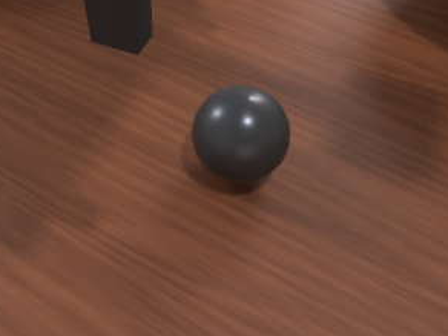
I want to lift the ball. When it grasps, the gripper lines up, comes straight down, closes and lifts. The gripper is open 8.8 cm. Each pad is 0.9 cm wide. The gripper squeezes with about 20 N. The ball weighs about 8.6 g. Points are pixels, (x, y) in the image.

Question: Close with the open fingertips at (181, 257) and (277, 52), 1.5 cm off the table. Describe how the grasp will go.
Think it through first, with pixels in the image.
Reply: Way in: clear.
The fingers overlap it by 1.5 cm from their tips.
Width at the pads: 2.9 cm
Once gripped, the pads press on it head-on.
Weight: about 8.6 g
Center of mass: (240, 133), 0.1 cm horizontally from the middle of where it's gripped
The pads can hold that.
Answer: It's held firmly, and lifts cleanly.
